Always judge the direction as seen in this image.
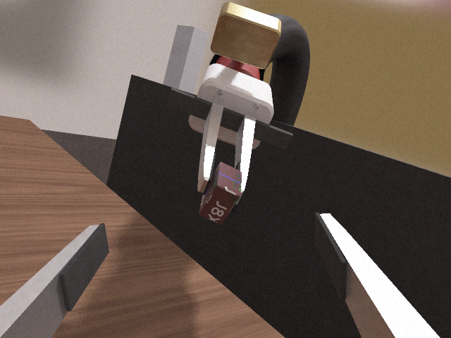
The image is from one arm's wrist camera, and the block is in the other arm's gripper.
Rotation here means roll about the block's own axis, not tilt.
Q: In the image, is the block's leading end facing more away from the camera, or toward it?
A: toward
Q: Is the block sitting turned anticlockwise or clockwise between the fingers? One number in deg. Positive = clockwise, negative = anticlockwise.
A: 7
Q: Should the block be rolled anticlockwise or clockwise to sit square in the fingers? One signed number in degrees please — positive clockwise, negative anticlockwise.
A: -7
